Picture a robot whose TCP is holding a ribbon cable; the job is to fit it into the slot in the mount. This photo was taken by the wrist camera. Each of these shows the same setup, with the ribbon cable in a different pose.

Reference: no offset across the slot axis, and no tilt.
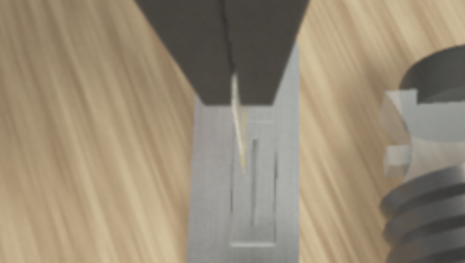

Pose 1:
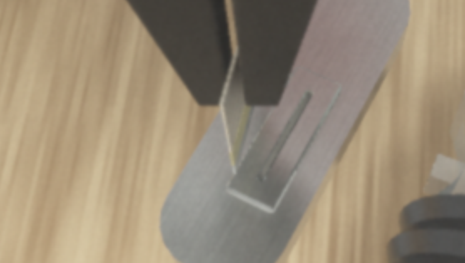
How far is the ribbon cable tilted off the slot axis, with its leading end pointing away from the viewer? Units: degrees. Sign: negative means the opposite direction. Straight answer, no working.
+2.1

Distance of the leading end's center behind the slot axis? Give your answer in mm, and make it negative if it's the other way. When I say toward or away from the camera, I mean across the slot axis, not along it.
+1.5

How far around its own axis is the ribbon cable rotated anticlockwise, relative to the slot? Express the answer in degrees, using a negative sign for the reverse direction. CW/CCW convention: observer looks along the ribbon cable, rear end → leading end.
+14.5
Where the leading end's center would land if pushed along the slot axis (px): x=249, y=131
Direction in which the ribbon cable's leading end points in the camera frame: [-0.01, 0.33, 0.94]
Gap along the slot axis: 2.4 mm

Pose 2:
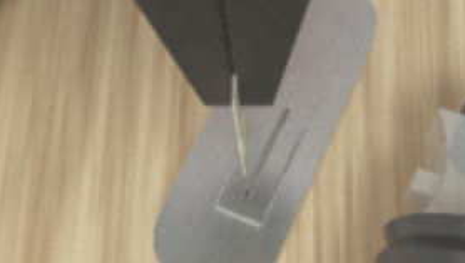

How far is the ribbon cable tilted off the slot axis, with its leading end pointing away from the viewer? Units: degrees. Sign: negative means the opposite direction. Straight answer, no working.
-1.2

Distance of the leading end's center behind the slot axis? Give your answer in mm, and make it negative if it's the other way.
+1.7

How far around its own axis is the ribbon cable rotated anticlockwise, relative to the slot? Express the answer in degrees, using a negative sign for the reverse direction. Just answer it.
+22.7
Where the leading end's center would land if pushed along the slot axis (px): x=247, y=143
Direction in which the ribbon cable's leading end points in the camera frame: [-0.01, 0.33, 0.94]
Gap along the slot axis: 8.9 mm

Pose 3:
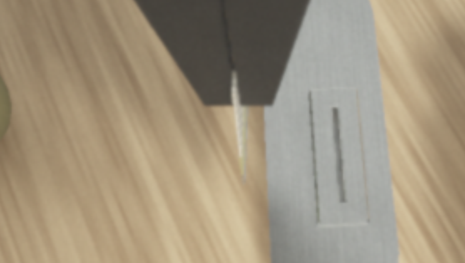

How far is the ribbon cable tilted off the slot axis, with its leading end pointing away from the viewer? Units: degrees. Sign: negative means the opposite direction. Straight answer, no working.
-5.7

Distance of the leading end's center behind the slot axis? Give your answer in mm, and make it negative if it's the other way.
-1.1

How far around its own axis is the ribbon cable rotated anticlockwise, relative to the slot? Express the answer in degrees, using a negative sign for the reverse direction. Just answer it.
-3.3
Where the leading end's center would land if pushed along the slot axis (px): x=248, y=156
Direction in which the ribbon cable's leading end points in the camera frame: [-0.01, 0.46, 0.89]
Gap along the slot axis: 8.4 mm

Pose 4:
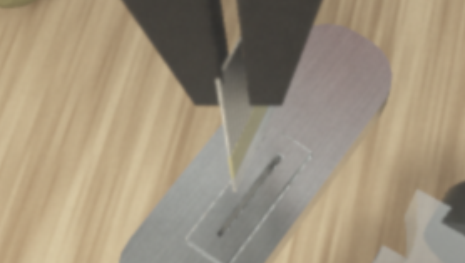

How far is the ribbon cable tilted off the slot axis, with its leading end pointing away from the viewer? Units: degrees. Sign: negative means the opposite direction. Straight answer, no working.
-15.5

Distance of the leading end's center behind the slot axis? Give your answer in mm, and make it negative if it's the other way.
+4.5

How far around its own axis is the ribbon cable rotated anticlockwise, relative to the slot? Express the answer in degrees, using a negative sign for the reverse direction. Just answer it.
+16.3
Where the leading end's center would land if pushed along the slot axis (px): x=257, y=172
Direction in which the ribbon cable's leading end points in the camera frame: [0.02, 0.57, 0.82]
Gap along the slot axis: 11.6 mm

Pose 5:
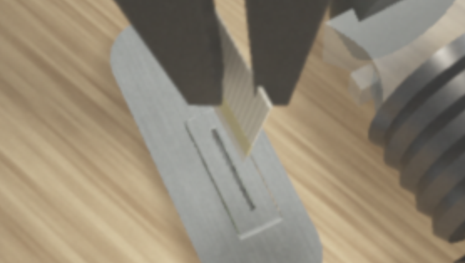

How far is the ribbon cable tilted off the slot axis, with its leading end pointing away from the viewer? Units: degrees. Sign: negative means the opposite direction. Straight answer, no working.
+7.9

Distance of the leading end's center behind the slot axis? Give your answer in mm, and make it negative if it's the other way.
+1.9

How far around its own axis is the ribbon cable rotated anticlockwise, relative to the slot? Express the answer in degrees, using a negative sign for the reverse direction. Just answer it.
+4.0
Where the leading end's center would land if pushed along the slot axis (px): x=228, y=160
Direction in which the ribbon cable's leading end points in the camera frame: [-0.21, 0.24, 0.95]
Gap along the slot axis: 21.4 mm
